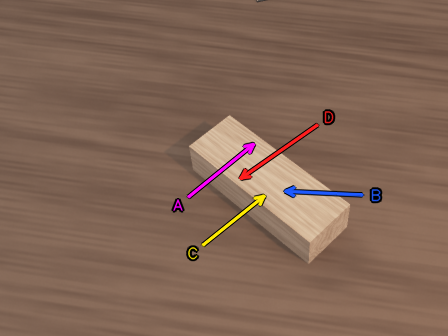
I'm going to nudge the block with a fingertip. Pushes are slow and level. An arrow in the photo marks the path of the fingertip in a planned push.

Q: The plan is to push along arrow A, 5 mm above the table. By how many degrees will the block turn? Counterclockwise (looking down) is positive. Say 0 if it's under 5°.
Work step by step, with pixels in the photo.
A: The push goes from (188, 196) to (253, 144).
In the photo, it goes mostly right.
The center of mass is at (267, 186). Projected to the push's height, it's at (267, 192).
The push's line passes above the center of mass.
Pushing right, above the center of mass, turns it clockwise.
Answer: -41
